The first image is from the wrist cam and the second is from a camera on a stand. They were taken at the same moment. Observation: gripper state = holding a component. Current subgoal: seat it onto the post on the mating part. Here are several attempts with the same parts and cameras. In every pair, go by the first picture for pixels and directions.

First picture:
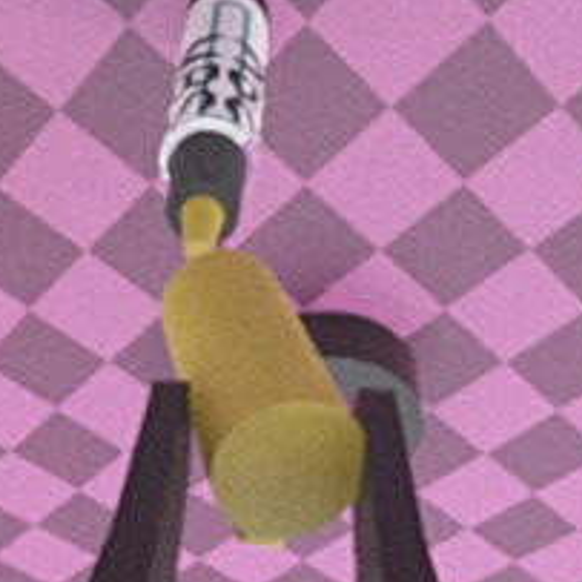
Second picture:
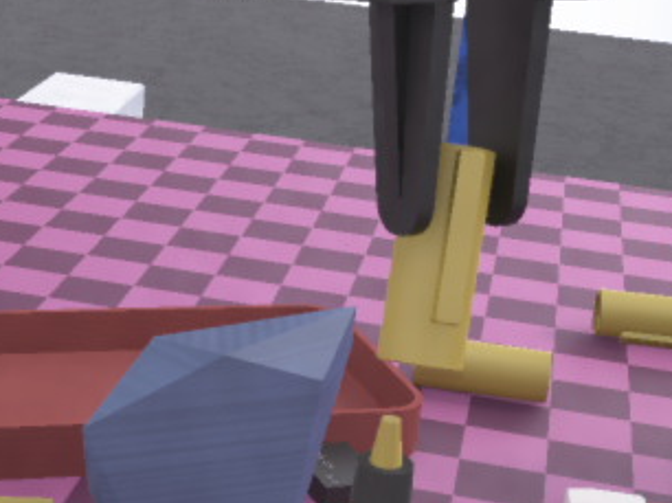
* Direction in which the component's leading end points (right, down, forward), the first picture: [-0.20, -0.56, 0.80]
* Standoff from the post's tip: 12.4 mm

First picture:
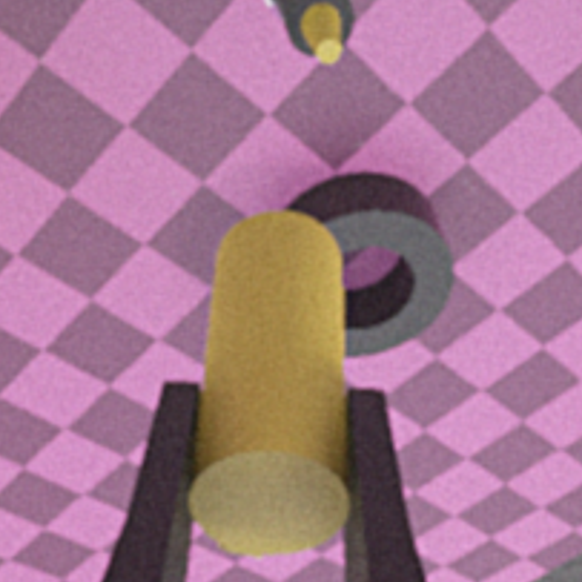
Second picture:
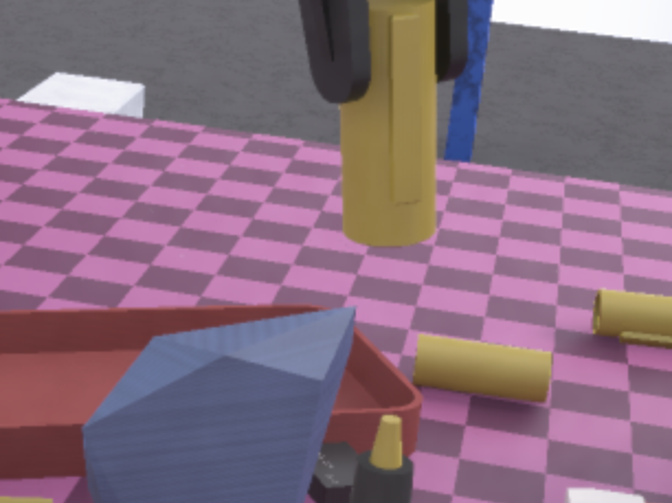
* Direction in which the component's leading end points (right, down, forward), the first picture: [0.03, -0.76, 0.65]
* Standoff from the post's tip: 45.9 mm

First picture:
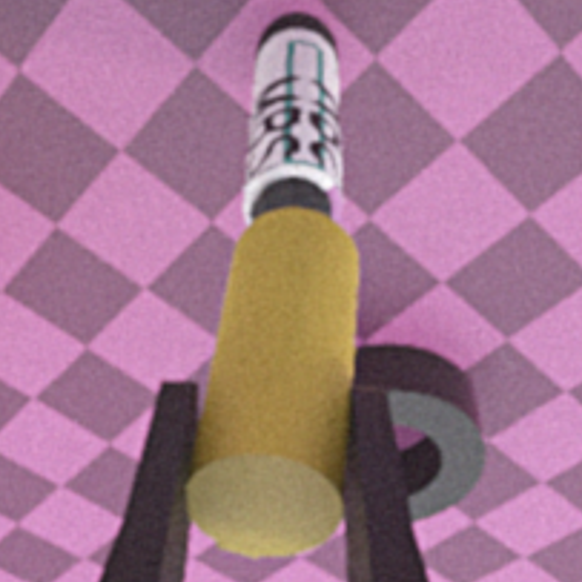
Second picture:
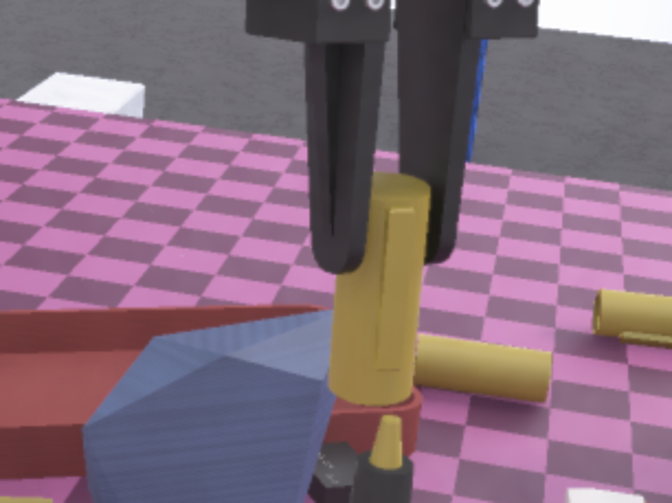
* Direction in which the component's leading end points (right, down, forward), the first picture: [0.10, -0.77, 0.63]
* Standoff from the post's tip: 3.2 mm

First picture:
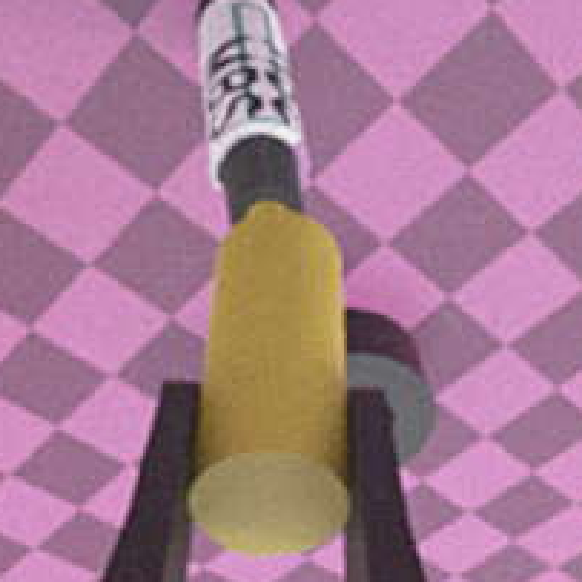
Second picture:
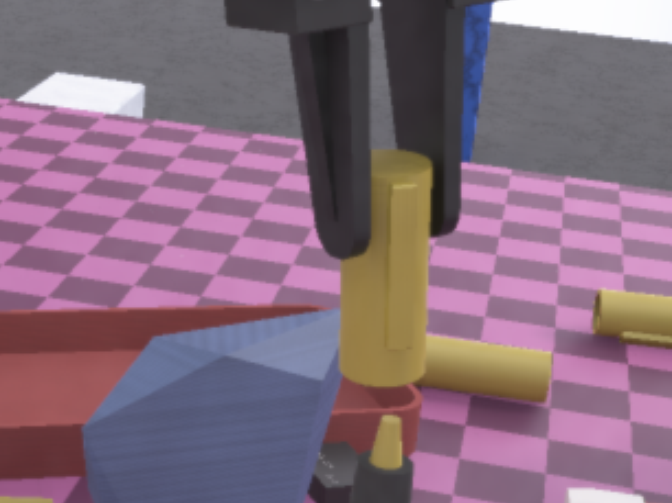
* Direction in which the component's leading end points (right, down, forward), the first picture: [0.03, -0.76, 0.65]
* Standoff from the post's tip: 9.4 mm

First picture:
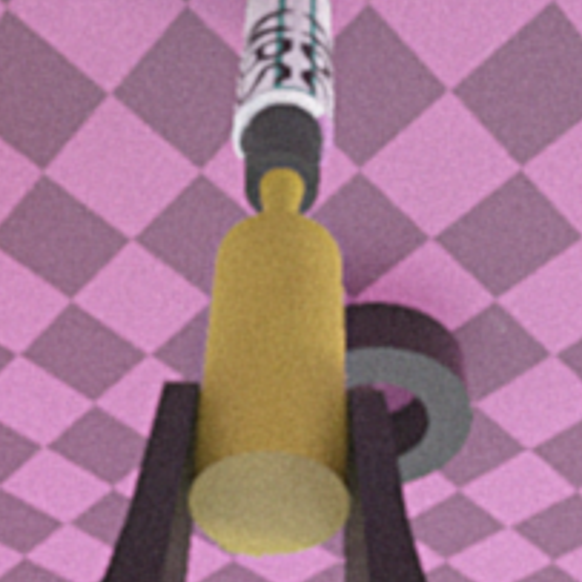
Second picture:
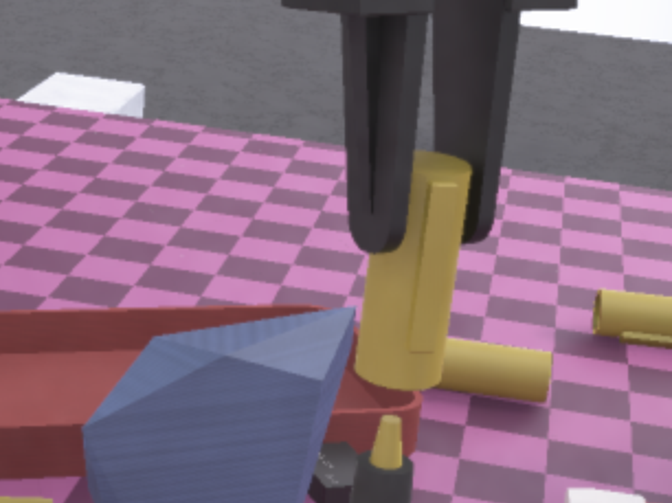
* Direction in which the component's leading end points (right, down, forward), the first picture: [0.03, -0.76, 0.65]
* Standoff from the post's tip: 10.5 mm
